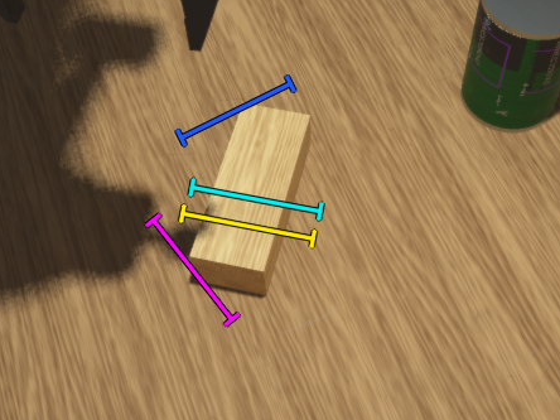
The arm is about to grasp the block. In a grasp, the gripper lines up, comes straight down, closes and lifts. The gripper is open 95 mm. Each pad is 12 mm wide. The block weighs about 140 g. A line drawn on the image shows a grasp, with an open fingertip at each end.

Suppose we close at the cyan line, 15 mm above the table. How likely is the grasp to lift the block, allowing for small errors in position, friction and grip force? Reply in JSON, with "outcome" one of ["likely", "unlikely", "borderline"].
{"outcome": "likely"}
